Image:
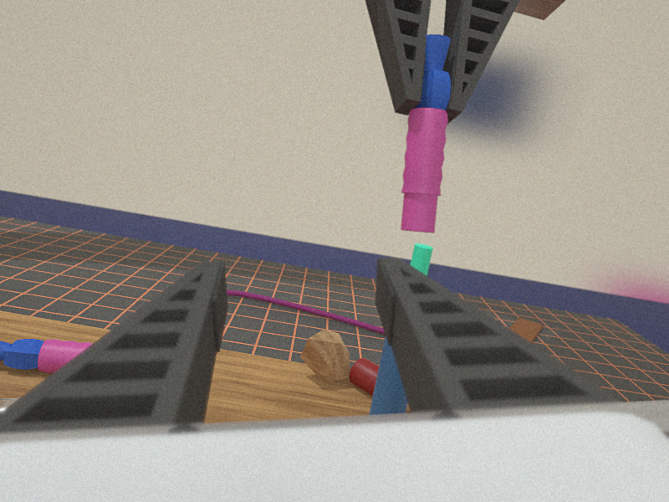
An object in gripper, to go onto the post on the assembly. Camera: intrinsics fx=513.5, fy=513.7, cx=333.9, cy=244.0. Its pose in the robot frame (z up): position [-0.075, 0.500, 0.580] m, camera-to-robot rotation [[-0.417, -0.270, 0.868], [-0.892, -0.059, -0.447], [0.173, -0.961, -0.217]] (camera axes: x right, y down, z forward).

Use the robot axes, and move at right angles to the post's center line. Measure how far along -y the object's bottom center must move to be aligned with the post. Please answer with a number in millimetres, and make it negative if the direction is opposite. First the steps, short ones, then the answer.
Move right ≈ 3.5 mm, along [-0.60, -0.80, 0.00]
Move farther from the camera ≈ -13.7 mm, along [0.80, -0.60, 0.00]
y: 3.5 × -0.8 + -13.7 × -0.6 = 5.4 mm
Answer: -5.4
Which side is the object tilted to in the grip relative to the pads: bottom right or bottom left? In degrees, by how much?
Right, 5°
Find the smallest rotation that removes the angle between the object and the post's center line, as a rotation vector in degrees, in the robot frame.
[1, -11, 0]
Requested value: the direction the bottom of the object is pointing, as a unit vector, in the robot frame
[-0.18, -0.01, -0.98]
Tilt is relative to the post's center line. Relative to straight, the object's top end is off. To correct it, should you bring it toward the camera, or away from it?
toward
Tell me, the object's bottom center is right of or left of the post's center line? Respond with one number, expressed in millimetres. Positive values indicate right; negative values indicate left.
-3.5
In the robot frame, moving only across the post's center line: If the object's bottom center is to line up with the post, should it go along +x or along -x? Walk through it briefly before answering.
Move right ≈ 3.5 mm, along [-0.60, -0.80, 0.00]
Move farther from the camera ≈ -13.7 mm, along [0.80, -0.60, 0.00]
x: 3.5 × -0.6 + -13.7 × 0.8 = -13.1 mm
Answer: -x
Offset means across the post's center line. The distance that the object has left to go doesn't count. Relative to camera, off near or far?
Far
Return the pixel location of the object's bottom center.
(417, 231)
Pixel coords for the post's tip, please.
(423, 246)
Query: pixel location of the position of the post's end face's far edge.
(424, 244)
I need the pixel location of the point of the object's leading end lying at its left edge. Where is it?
(400, 230)
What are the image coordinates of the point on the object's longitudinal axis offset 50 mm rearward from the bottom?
(429, 103)
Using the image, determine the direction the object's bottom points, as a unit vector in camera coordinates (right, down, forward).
[-0.08, 0.99, 0.06]
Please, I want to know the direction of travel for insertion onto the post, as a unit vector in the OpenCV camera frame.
[-0.17, 0.96, 0.22]
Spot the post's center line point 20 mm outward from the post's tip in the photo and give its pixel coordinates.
(435, 192)
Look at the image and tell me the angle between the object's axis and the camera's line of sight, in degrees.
89°
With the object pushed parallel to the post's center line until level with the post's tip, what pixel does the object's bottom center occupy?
(416, 237)
